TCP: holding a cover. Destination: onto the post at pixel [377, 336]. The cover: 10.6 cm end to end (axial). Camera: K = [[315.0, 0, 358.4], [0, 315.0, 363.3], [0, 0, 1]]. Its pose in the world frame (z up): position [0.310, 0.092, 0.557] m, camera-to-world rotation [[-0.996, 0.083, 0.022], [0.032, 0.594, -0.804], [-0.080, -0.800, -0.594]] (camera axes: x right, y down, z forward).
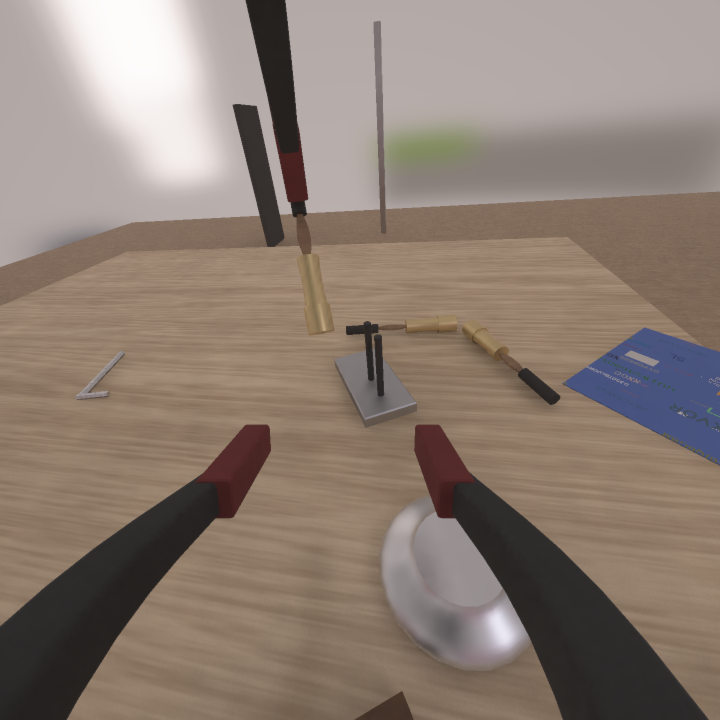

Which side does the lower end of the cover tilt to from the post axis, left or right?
Right

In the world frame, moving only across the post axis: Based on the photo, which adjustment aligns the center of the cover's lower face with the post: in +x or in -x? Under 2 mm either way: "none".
-x

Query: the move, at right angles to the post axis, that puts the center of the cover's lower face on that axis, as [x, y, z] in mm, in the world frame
[-35.2, -0.2, 0.0]

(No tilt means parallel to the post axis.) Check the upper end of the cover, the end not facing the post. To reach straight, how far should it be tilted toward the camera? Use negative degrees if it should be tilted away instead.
35°

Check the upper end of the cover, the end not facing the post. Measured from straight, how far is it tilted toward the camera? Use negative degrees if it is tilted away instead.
-35°

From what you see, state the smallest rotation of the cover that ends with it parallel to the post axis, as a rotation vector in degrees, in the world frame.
[-34, -6, 0]

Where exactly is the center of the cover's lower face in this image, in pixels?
(321, 333)

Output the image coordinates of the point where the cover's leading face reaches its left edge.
(308, 335)

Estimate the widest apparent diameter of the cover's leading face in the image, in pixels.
26 px

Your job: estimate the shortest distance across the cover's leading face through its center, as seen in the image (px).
2 px

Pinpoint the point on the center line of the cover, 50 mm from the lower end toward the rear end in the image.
(307, 253)

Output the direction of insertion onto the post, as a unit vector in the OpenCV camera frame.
[0.08, 0.80, 0.59]

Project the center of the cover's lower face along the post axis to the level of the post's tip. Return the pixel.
(323, 341)
